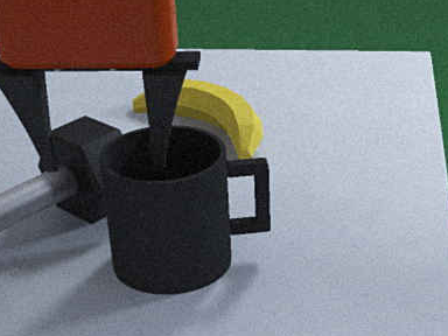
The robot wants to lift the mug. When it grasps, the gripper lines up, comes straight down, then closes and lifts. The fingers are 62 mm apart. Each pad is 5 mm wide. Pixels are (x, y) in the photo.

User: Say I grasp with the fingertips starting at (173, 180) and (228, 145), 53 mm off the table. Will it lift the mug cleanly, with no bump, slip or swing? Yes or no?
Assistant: Yes
